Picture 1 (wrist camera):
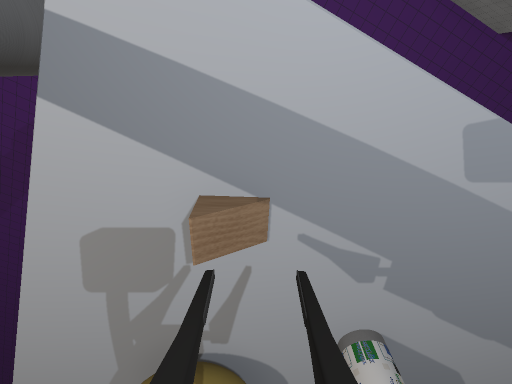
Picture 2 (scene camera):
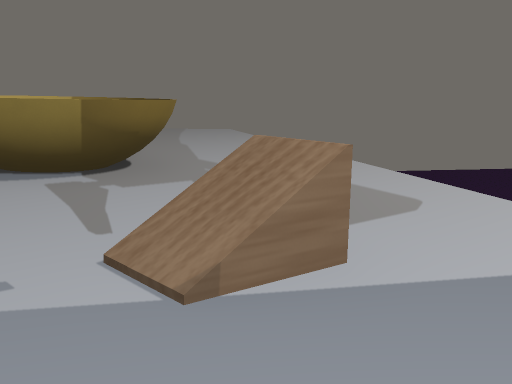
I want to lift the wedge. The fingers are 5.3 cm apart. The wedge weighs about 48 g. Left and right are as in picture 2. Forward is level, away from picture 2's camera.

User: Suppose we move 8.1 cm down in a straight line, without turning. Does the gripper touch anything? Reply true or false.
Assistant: true
